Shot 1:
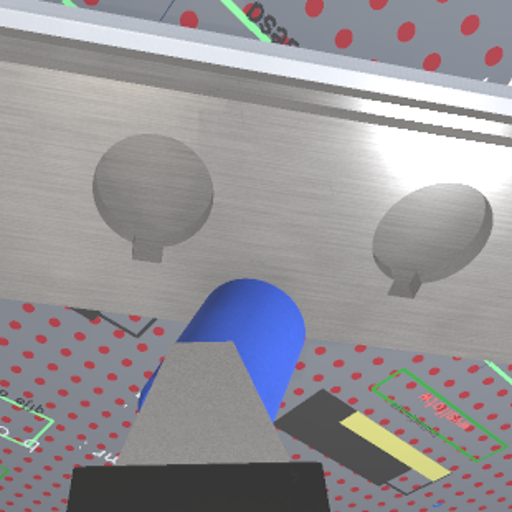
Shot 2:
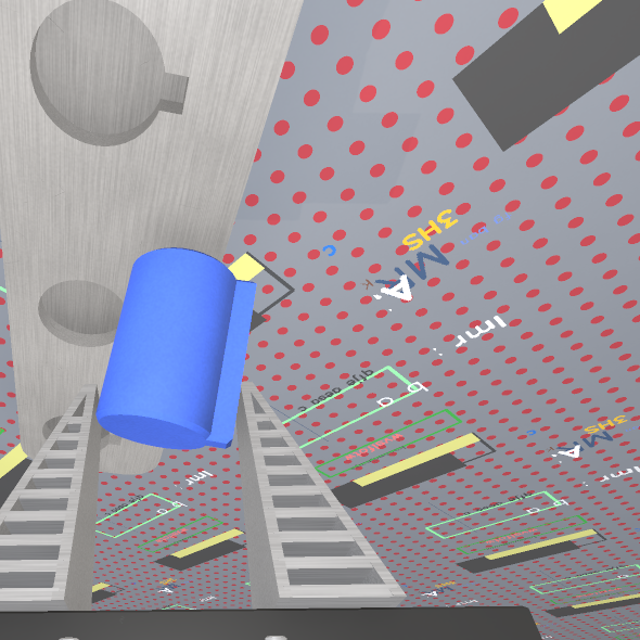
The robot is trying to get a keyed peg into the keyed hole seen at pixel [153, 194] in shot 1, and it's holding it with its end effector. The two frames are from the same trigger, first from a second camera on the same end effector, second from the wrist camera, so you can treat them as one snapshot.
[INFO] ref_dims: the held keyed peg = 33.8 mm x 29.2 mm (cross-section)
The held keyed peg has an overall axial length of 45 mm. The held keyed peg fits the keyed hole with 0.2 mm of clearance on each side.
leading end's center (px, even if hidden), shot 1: (252, 326)
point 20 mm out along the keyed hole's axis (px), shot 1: (146, 240)
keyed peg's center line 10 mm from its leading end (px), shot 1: (242, 345)
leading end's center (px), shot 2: (185, 277)
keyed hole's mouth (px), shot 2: (83, 315)
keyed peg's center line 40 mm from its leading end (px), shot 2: (156, 415)
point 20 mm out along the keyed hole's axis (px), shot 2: (74, 361)
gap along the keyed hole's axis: 11.0 mm
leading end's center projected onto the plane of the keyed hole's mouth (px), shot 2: (185, 252)
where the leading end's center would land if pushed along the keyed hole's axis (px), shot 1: (251, 300)
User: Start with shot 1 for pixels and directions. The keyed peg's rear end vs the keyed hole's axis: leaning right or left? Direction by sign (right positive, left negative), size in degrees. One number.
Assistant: -19
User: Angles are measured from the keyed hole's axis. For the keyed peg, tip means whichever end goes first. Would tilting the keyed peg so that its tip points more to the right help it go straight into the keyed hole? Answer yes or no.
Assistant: no
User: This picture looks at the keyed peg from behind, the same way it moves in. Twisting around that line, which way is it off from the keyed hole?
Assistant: Counterclockwise.
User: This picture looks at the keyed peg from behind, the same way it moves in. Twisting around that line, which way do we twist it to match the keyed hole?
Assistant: Clockwise.
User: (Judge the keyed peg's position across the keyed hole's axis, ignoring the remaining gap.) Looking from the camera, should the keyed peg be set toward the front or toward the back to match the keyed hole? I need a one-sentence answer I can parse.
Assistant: It should be set toward the front.
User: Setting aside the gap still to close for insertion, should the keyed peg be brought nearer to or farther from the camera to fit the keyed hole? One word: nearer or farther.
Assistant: nearer
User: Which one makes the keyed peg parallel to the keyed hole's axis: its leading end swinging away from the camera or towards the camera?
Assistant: towards
